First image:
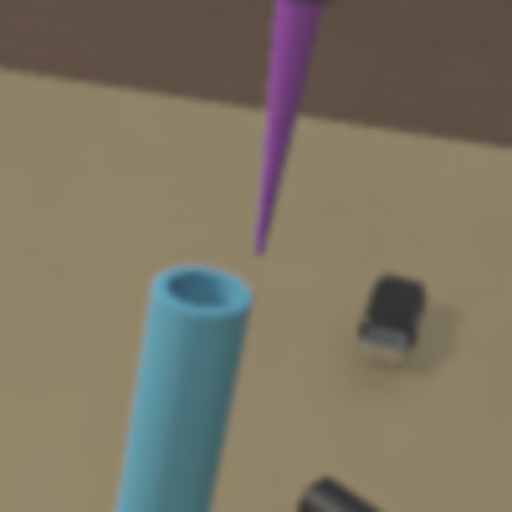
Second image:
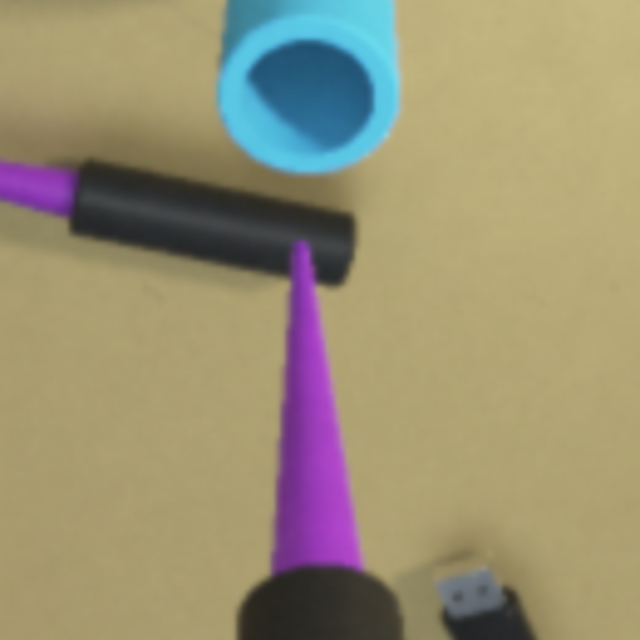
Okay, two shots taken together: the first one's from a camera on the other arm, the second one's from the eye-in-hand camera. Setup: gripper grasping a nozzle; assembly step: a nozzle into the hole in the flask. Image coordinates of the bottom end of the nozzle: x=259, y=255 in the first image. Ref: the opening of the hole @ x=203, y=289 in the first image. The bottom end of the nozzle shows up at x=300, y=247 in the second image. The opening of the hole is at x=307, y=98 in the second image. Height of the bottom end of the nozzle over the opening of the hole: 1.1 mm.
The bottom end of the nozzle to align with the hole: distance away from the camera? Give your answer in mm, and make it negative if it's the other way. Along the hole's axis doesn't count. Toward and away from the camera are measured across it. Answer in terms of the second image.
-18
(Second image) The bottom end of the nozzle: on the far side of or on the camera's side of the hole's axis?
Far side
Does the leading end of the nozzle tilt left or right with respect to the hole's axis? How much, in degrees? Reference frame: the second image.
3° left
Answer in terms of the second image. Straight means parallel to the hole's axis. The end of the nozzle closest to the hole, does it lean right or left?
It leans left.
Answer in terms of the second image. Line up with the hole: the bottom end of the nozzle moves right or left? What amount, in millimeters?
1 mm right
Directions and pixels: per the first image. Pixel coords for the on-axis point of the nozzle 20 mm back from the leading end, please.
x=275, y=155
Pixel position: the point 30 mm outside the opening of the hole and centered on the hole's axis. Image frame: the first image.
x=230, y=136
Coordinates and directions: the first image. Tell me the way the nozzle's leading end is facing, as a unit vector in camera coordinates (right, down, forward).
[-0.04, 0.85, 0.53]
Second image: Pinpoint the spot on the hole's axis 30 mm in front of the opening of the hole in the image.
x=304, y=276
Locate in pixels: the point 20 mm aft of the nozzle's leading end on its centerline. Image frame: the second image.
x=306, y=372
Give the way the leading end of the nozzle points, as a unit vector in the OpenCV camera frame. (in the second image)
[-0.05, -0.60, 0.80]
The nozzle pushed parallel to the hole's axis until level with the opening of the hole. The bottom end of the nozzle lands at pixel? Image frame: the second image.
x=300, y=241
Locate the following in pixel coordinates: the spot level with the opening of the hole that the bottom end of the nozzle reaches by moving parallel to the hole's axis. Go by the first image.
x=258, y=260
